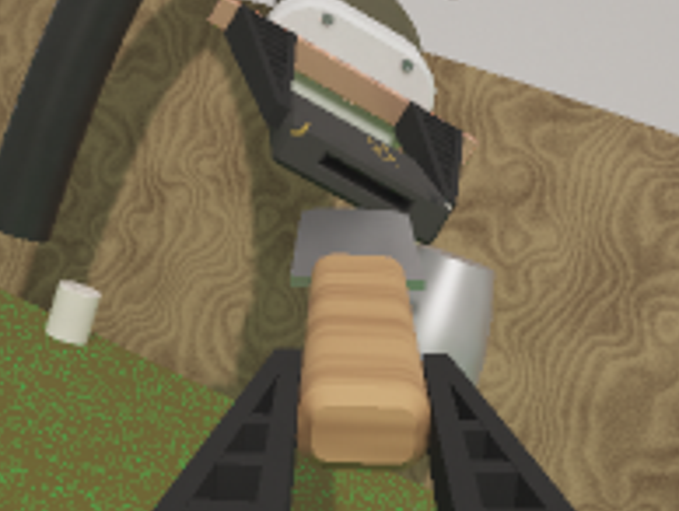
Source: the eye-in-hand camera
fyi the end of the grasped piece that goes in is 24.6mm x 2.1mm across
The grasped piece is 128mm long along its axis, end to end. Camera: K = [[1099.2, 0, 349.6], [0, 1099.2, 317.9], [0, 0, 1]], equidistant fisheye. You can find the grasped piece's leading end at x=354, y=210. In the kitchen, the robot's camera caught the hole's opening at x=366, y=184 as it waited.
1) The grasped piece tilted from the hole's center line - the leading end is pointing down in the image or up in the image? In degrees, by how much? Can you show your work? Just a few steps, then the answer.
Leading end at x=354, y=210
50 mm back along its center line: x=357, y=267
If it were straight, that would be at x=379, y=270
The difference has a component of 3.7 px up in the image
At about 4.98 px/mm, that's 3.7 / 4.98 = 0.7 mm
Its rear end leans asin(0.7 / 50) = 1° that way, so its leading end points down in the image
Answer: Down, 1°

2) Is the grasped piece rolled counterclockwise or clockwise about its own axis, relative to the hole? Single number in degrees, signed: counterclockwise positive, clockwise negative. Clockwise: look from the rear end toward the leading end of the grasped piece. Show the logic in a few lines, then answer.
Across its leading end, its midline runs from x=319, y=209 to x=390, y=212
Matched to the hole, that would run from x=324, y=193 to x=385, y=228
So it's rolled about 28° counterclockwise
Answer: 28

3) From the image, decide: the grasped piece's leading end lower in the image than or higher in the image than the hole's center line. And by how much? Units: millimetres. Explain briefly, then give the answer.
Leading end at x=354, y=210, hole at x=366, y=184
Gap along the axis ≈ 18.9 mm
Pushed straight in, it lands at x=347, y=193
Its miss has a component of 9.0 px down in the image
Scale that way ≈ 3.86 px/mm
Offset = 9.0 / 3.86 = 2.3 mm
Answer: Lower, 2.3 mm

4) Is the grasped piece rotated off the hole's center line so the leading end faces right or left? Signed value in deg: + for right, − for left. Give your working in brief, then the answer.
Leading end at x=354, y=210
50 mm back along its center line: x=357, y=267
If it were straight, that would be at x=379, y=270
The difference has a component of 22.0 px left
At about 5.17 px/mm, that's 22.0 / 5.17 = 4.3 mm
Its rear end leans asin(4.3 / 50) = 5° that way, so its leading end points right
Answer: 5

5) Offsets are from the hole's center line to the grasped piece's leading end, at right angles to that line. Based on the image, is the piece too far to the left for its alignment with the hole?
Yes

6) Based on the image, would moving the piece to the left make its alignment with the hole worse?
Yes
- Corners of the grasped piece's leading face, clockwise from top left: x=319, y=207, x=390, y=210, x=390, y=214, x=319, y=211
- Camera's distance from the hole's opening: 27.8 cm
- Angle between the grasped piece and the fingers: 0°
